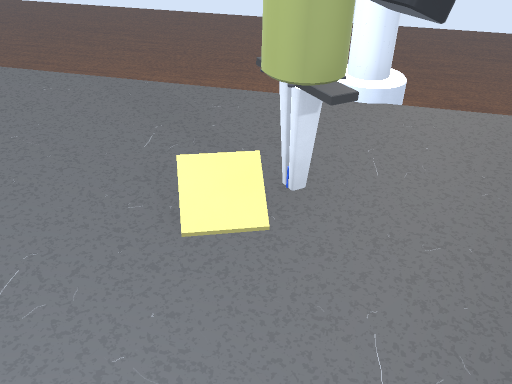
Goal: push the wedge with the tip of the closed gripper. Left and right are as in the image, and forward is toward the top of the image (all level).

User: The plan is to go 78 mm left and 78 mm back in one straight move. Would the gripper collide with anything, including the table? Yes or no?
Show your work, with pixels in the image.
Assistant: Path of the gripper's tip: [293, 185] to [175, 248]
Height above the table: 4 mm to 4 mm
After 22 mm, a finger hits the wedge at [260, 157].
Answer: Yes
